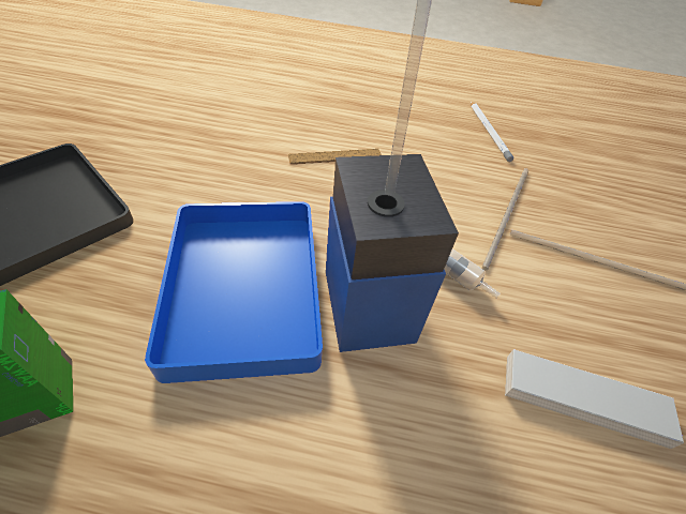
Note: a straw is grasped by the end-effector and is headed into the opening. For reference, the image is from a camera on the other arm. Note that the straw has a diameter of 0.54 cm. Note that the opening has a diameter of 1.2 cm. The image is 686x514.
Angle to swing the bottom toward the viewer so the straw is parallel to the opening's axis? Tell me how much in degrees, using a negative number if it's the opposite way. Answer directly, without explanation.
-1

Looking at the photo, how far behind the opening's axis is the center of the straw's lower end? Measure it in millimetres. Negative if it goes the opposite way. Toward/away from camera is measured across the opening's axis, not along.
1.6

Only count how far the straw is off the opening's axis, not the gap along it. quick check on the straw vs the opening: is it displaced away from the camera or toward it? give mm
away from the camera, 1.6 mm
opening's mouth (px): (386, 201)
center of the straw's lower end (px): (389, 192)
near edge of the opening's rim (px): (384, 209)
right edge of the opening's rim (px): (397, 204)
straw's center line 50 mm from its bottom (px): (405, 103)
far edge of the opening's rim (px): (387, 194)
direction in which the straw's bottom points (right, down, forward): [-0.06, 0.66, 0.75]
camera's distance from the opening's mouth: 22.4 cm
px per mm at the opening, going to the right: 1.9
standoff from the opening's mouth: 5.7 mm
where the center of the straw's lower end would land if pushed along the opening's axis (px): (387, 200)
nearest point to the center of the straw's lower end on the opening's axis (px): (387, 193)
